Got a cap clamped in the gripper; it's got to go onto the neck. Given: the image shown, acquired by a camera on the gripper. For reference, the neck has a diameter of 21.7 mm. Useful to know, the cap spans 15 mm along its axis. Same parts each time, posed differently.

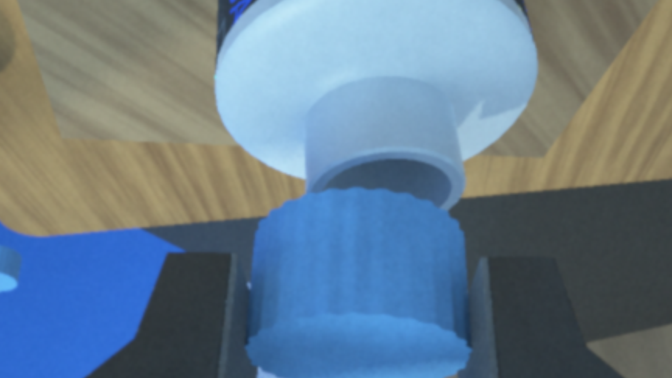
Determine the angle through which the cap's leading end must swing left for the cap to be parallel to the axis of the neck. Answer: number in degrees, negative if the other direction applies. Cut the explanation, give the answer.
5

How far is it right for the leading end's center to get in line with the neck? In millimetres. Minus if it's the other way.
4

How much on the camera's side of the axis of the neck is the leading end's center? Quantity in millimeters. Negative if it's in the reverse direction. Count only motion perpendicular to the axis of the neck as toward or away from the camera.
0

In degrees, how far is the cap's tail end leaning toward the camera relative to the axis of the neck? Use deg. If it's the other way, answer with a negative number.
2
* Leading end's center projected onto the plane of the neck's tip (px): (355, 196)

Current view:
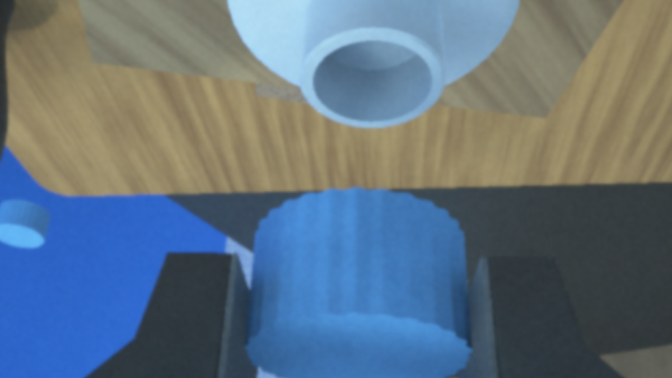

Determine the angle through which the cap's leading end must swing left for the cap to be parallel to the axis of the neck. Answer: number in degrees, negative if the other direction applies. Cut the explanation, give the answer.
0

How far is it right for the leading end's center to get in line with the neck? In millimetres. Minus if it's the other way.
2

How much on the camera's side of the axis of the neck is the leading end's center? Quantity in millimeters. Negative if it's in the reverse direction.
-1

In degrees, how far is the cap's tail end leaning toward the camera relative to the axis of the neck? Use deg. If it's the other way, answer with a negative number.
0
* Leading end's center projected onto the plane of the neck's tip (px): (360, 87)

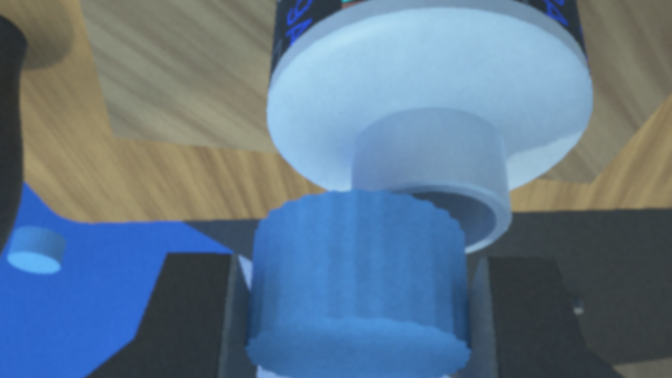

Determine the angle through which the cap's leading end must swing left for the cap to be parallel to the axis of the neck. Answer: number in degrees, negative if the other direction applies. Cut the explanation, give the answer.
0

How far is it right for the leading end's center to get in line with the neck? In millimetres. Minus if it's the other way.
9

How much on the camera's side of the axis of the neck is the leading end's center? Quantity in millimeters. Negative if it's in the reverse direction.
3

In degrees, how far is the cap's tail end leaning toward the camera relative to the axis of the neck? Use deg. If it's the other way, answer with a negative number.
0
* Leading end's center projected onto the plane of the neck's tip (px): (359, 216)

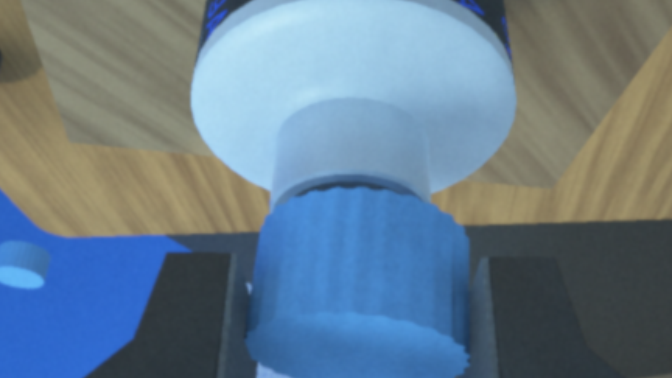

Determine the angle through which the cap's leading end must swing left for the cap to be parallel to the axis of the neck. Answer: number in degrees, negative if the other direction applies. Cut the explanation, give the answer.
3

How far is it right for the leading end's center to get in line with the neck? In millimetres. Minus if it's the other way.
-2

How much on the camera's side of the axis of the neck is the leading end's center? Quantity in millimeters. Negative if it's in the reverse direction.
0

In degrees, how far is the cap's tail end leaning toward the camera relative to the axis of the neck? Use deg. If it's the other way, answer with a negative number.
0
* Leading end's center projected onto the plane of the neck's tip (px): (363, 217)

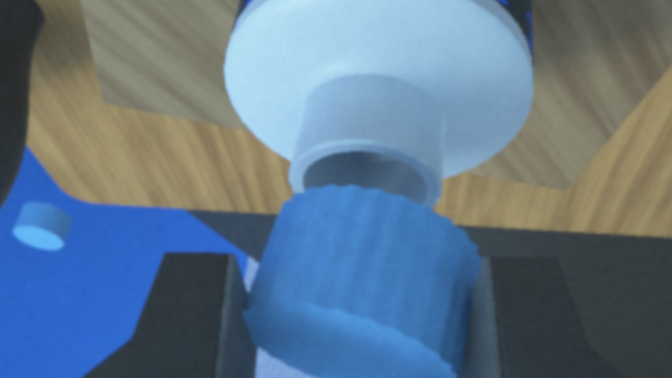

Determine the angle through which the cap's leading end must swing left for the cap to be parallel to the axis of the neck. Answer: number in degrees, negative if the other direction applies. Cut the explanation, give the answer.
10

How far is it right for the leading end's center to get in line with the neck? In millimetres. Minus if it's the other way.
-3

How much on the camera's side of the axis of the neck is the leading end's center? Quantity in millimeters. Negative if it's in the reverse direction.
3

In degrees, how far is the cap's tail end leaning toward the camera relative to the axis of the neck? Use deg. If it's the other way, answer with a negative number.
0
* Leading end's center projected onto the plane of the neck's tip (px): (384, 180)
